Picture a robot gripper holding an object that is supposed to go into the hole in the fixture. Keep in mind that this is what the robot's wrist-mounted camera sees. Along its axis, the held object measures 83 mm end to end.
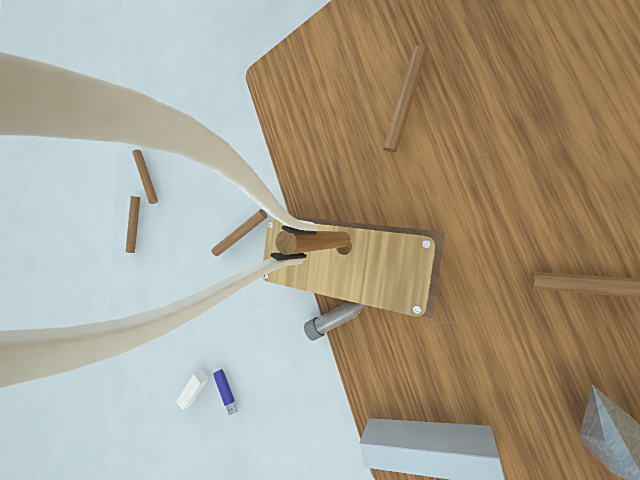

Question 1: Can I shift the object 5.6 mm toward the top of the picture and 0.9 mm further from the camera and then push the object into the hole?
Not yet. That move goes the wrong way. Move the object 5.6 mm toward the bottom of the picture and 0.9 mm further from the camera. Then slide it straight in.

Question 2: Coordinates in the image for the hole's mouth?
(343, 246)

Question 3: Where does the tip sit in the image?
(342, 239)

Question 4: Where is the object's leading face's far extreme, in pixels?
(335, 239)

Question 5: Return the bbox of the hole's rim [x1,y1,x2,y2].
[335, 237, 351, 255]

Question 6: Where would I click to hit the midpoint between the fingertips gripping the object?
(308, 243)

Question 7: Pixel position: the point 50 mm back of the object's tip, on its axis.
(315, 240)

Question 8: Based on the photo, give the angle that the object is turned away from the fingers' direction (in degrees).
2°

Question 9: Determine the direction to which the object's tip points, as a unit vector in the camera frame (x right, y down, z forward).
[0.43, -0.03, 0.90]

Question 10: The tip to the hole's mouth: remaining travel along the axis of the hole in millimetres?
4.3 mm

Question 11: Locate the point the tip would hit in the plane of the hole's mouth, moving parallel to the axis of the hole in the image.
(344, 239)

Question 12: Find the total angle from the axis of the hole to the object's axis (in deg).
1°
